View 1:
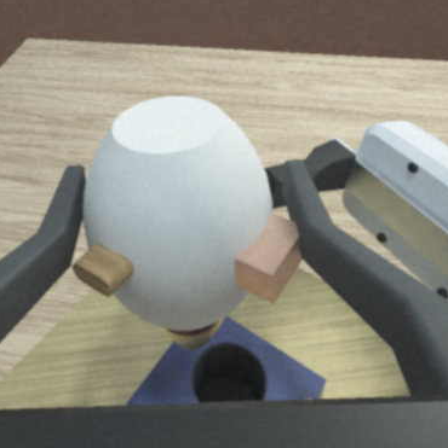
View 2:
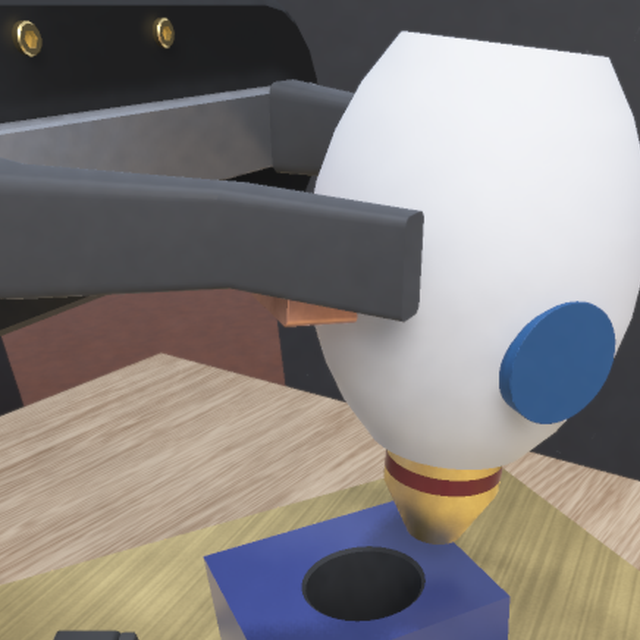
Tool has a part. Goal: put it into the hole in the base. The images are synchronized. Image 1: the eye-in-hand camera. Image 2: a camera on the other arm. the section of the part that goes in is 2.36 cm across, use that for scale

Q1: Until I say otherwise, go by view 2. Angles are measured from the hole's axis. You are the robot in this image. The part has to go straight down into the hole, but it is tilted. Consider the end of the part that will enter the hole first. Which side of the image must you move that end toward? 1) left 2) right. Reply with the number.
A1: 2

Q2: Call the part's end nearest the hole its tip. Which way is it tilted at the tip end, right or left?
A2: left

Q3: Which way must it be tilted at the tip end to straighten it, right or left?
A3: right

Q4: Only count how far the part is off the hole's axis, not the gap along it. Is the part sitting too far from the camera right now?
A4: Yes

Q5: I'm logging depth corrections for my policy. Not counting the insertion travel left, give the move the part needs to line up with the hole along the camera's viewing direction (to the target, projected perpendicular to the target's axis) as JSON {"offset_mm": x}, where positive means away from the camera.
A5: {"offset_mm": -5.5}

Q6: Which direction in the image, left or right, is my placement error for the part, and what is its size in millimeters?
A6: Right, 15.4 mm

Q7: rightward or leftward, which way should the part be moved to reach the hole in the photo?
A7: leftward
